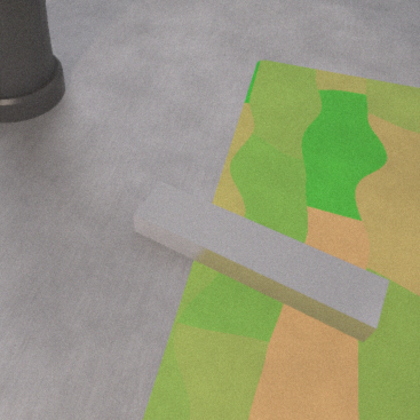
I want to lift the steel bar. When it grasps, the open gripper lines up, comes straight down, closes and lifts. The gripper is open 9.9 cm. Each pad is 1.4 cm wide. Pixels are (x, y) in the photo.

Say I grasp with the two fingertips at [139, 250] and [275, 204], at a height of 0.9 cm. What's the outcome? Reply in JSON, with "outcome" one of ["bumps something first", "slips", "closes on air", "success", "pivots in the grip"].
{"outcome": "pivots in the grip"}
